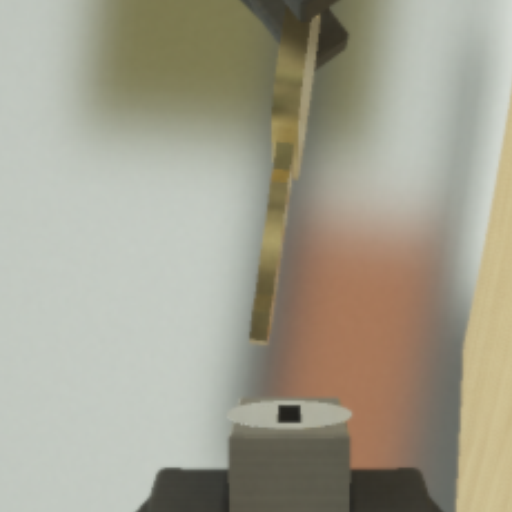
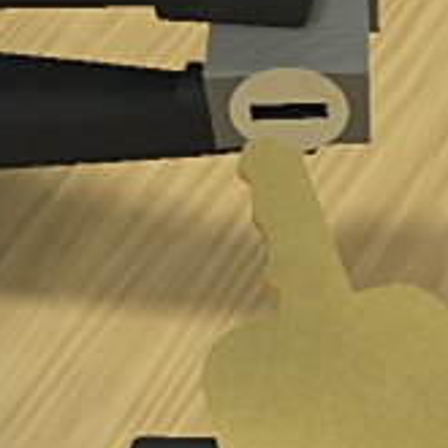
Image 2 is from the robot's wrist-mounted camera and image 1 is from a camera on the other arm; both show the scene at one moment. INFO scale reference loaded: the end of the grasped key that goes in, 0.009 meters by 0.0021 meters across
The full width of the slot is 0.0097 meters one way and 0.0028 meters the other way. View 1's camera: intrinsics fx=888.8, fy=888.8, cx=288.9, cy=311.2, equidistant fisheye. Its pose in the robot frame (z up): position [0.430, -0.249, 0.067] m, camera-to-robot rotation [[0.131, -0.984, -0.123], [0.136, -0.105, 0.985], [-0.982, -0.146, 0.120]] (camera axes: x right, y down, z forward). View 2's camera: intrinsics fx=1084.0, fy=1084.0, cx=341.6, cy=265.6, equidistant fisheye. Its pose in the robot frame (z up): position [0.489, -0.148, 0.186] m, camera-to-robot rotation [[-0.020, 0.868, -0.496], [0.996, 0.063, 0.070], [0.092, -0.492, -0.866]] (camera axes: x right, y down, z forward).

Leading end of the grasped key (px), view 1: [258, 342]
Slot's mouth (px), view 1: [289, 414]
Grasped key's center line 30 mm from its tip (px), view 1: [292, 104]
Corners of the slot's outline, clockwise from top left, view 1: [278, 405], [300, 405], [301, 423], [277, 423]
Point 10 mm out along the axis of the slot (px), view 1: [289, 331]
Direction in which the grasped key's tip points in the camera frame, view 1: [-0.13, 0.97, -0.20]
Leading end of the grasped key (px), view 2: [256, 144]
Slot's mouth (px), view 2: [289, 111]
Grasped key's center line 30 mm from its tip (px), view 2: [332, 366]
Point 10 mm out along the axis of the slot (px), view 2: [285, 170]
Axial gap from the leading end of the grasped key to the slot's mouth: 9 mm
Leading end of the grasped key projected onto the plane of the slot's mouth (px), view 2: [261, 91]
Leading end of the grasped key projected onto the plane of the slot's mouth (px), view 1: [258, 419]

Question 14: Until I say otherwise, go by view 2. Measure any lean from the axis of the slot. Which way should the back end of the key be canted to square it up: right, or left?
It should be canted left.

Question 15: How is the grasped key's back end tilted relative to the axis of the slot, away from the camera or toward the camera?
Away

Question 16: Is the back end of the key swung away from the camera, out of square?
Yes

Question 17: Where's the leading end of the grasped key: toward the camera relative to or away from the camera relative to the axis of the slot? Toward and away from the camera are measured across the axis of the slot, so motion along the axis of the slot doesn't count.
Toward

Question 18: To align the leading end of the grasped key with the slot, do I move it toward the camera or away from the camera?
Away

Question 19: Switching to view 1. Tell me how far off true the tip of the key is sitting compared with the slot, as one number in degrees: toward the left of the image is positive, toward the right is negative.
8°

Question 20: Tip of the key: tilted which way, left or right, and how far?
8° to the left
